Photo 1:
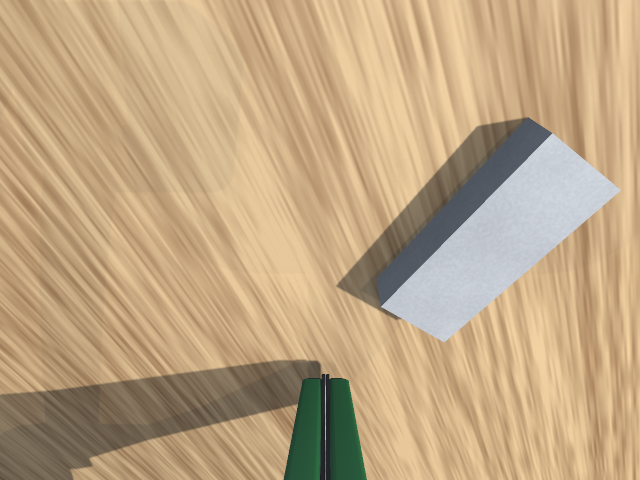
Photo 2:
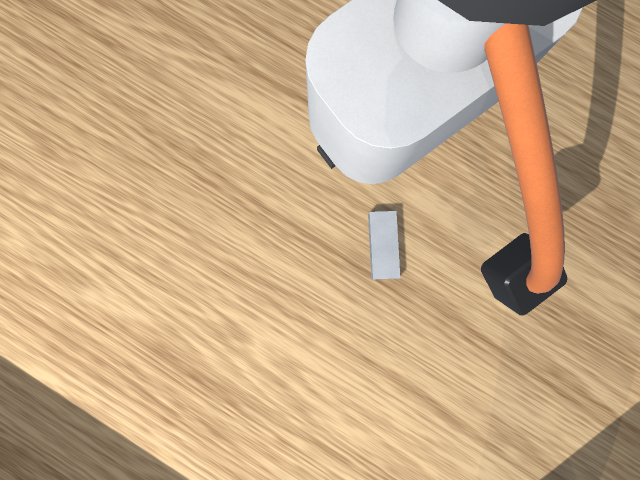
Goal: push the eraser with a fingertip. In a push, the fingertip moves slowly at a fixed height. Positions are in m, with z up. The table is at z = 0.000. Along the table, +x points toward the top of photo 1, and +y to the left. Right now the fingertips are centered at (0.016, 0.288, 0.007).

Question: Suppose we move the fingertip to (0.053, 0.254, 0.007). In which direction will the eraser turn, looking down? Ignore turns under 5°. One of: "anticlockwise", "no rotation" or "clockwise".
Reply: anticlockwise

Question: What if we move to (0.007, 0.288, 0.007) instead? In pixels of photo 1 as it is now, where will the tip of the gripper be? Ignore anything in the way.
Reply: (325, 414)

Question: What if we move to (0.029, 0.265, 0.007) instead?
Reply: (408, 363)
